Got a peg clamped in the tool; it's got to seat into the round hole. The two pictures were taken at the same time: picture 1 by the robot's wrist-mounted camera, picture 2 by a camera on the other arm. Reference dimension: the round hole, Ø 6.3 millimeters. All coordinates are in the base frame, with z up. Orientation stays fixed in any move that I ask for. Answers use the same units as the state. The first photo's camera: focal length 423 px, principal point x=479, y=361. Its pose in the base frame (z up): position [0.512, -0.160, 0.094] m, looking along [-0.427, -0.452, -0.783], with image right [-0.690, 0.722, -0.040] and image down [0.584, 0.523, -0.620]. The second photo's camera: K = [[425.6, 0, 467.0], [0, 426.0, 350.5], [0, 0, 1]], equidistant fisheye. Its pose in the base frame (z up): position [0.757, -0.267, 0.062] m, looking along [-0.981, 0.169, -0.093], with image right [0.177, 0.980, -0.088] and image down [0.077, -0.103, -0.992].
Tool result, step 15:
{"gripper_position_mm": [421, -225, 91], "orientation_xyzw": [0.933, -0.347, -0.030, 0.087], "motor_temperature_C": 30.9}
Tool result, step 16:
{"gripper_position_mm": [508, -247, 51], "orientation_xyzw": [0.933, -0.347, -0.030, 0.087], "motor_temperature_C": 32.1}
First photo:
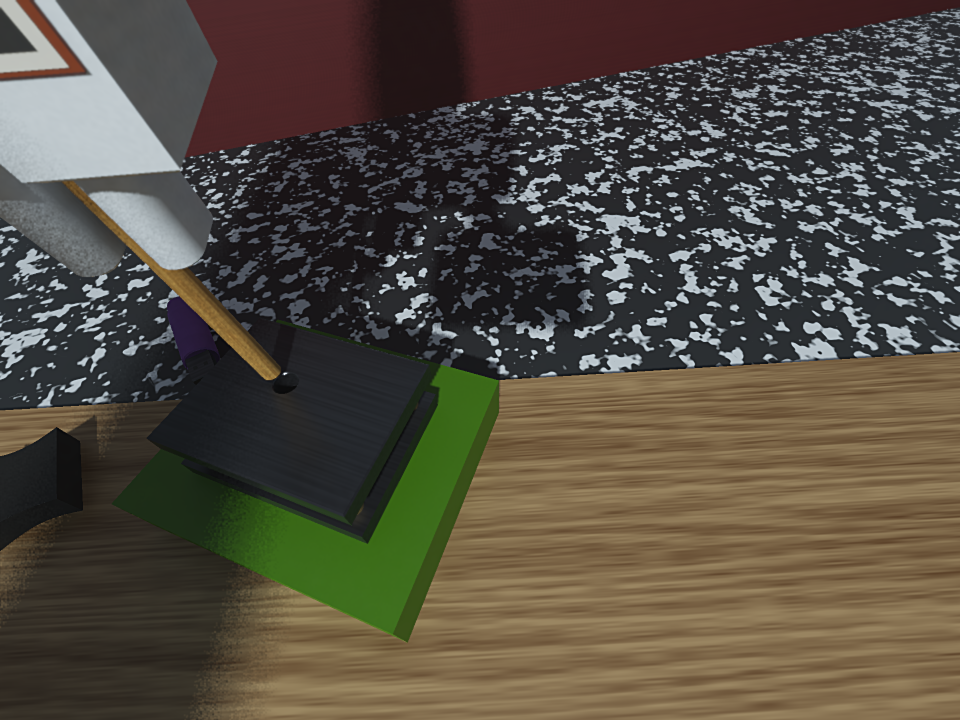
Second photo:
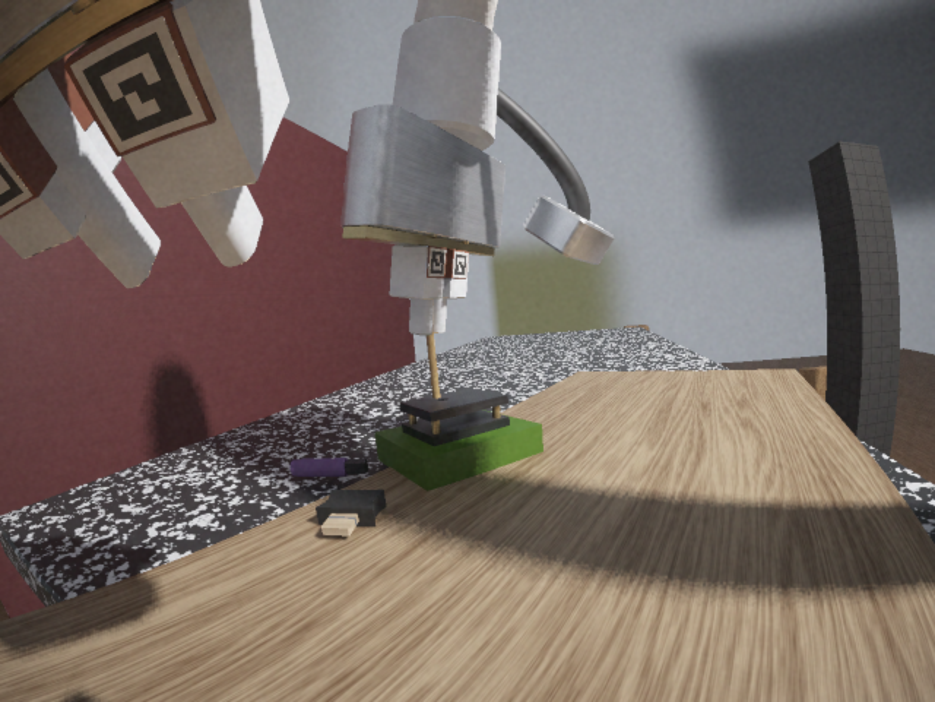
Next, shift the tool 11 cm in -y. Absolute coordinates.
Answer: [508, -357, 51]

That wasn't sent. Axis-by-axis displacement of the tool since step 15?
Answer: [87, -22, -40]
